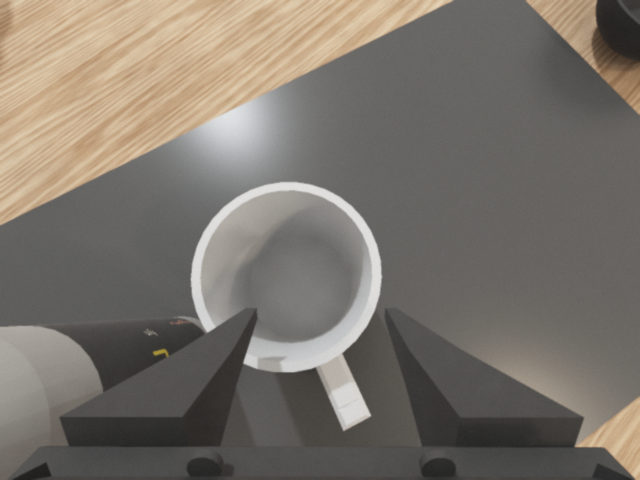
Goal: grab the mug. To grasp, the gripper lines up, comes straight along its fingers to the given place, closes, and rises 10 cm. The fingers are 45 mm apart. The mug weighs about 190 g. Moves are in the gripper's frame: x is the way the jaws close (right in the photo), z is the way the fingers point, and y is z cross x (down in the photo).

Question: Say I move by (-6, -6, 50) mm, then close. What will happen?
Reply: A finger hits the mug on the way in.
